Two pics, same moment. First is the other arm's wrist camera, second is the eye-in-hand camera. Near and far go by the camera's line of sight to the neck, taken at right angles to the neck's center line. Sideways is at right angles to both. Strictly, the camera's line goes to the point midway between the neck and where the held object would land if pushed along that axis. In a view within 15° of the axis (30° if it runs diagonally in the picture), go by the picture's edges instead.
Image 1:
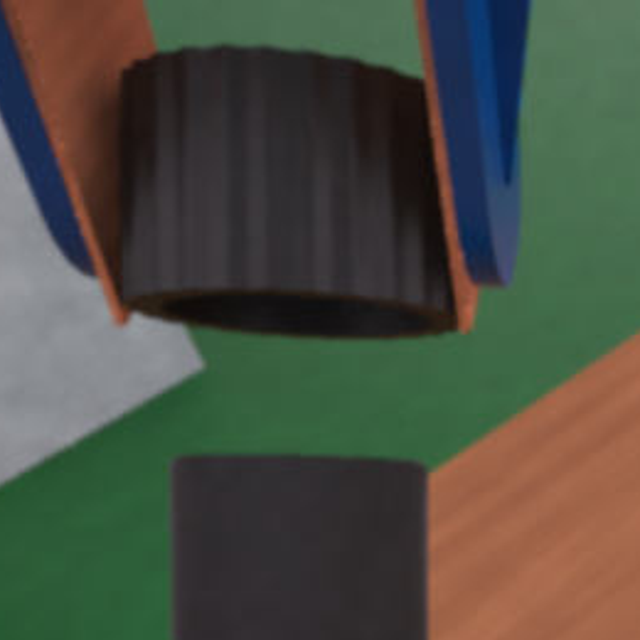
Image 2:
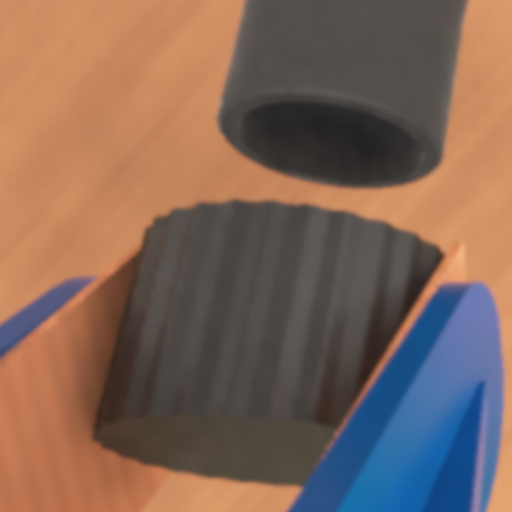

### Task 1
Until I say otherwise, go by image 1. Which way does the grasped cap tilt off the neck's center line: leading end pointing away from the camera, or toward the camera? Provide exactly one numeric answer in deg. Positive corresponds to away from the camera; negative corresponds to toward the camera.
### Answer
0
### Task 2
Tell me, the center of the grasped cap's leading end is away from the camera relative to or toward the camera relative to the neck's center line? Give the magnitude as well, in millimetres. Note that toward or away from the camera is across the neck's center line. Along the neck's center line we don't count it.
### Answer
0.0 mm
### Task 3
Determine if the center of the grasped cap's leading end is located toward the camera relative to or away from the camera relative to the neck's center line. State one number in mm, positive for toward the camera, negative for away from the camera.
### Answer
0.0
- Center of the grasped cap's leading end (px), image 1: (301, 316)
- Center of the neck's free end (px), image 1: (302, 460)
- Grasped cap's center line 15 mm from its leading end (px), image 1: (300, 127)
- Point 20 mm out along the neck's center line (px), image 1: (301, 209)
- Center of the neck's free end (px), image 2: (331, 144)
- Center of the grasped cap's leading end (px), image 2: (308, 262)
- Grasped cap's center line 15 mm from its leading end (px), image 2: (275, 433)
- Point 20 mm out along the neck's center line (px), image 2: (290, 356)
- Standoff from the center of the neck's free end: 11.5 mm
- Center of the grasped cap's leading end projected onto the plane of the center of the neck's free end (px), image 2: (331, 144)
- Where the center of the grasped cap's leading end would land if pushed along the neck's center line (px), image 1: (302, 460)
